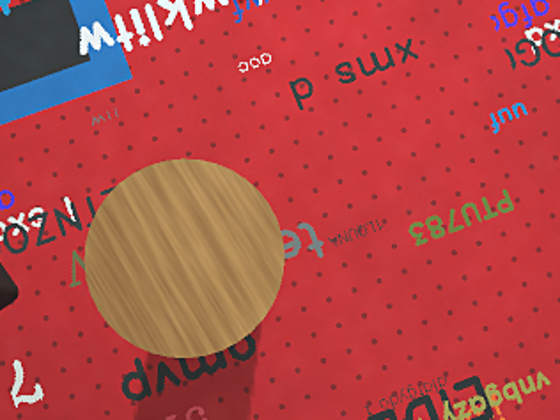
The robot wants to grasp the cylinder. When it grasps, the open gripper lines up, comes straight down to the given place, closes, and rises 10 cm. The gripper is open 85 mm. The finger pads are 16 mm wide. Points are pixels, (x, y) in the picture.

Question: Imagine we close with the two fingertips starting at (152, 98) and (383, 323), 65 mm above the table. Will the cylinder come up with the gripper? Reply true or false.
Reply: false
